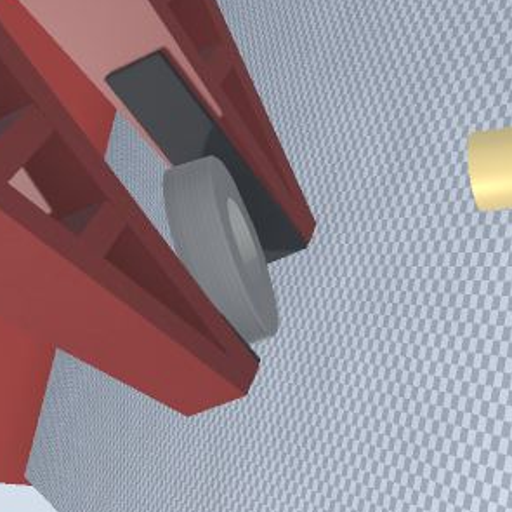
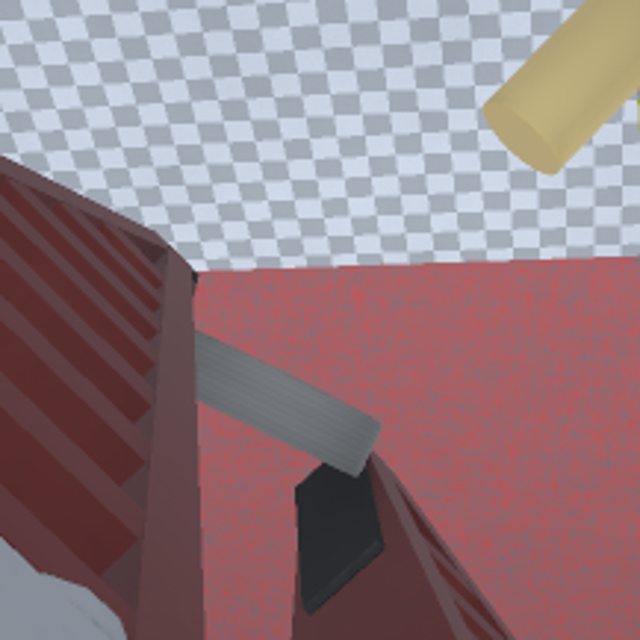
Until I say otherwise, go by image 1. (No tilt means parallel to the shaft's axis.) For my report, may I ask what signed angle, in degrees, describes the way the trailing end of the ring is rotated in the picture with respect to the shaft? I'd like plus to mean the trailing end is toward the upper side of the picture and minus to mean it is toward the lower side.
-10.4°
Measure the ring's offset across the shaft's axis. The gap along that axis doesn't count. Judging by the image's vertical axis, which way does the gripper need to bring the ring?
Up
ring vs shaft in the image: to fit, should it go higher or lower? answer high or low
high
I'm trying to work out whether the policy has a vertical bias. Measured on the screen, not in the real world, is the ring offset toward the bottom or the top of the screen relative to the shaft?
Bottom
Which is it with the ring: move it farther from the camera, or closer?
Move it closer to the camera, 3.5 mm.
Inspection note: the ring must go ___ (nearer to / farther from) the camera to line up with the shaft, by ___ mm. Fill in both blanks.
Nearer to, 3.5 mm
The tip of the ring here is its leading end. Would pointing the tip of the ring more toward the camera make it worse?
No
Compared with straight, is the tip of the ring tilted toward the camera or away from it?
The tip is tilted 15.5° away from the camera.
